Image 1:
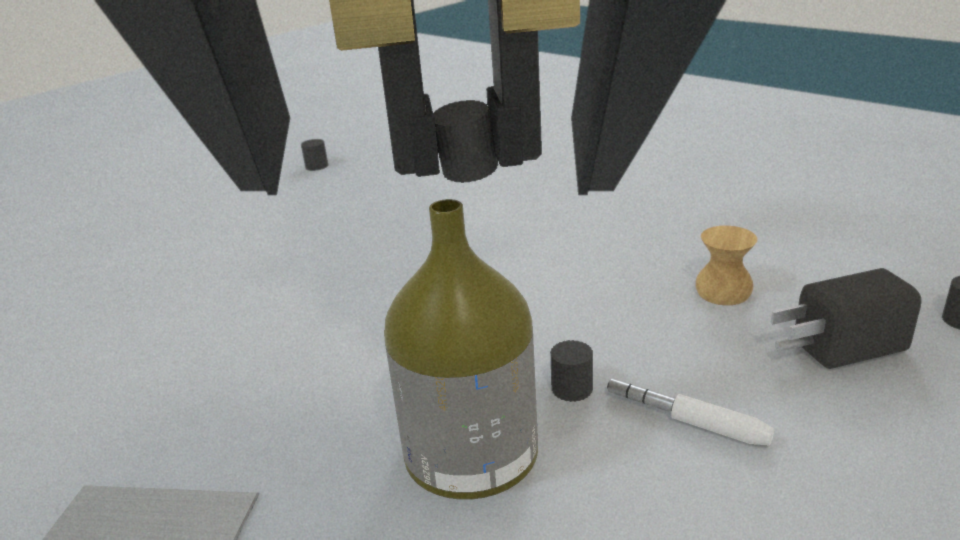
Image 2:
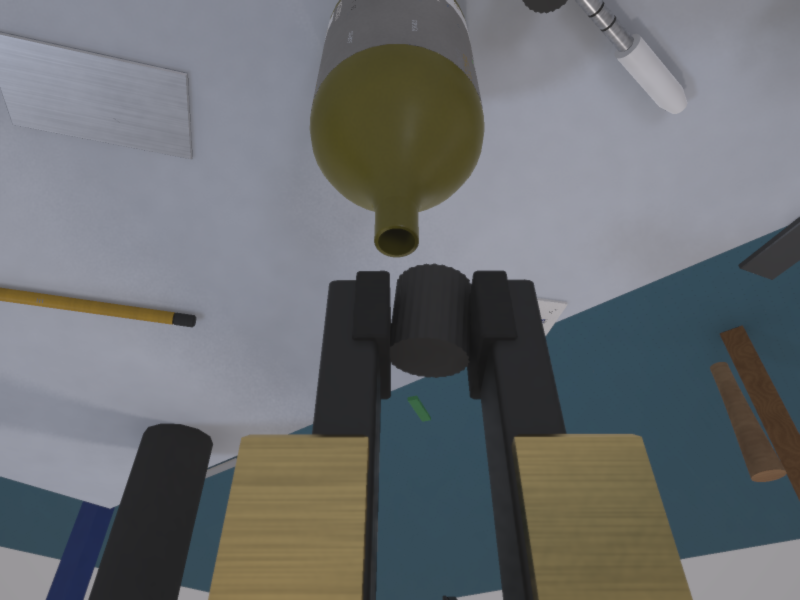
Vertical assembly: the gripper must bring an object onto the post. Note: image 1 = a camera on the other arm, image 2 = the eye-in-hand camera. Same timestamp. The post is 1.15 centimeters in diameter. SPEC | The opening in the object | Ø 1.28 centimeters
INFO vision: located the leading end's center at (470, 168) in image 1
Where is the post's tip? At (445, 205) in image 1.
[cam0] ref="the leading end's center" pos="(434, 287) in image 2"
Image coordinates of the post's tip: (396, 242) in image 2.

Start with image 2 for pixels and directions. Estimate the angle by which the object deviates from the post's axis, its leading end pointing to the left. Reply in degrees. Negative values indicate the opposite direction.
-6.3
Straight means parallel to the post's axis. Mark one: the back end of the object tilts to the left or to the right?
left
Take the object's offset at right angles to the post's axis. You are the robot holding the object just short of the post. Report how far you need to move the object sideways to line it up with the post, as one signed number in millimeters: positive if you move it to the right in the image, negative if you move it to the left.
-9.0 mm
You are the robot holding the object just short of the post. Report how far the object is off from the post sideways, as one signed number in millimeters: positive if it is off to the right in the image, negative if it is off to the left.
+9.0 mm
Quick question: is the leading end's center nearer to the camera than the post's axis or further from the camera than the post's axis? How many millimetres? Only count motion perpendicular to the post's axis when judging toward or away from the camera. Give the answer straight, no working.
2.8 mm further
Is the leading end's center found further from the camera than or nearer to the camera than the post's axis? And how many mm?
2.8 mm further
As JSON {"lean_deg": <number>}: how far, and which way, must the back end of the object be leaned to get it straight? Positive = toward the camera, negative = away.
{"lean_deg": 5.4}
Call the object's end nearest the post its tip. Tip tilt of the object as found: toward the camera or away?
As found, the tip is tilted 5.4° toward the camera.
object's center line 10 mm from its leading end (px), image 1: (465, 140)
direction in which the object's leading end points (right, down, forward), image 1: [0.17, 0.80, 0.58]
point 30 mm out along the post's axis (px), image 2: (396, 336)
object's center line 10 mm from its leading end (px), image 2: (431, 322)
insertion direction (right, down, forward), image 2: [0.00, -0.76, 0.65]
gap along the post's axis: 13.3 mm
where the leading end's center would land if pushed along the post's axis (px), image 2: (431, 249)
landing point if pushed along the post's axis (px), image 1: (473, 205)
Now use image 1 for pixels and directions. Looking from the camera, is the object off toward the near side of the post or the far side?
Near side
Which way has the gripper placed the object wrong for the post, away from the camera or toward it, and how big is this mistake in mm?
Toward the camera, 1.9 mm.
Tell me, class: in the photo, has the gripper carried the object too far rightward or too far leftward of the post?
It has carried it too far rightward.
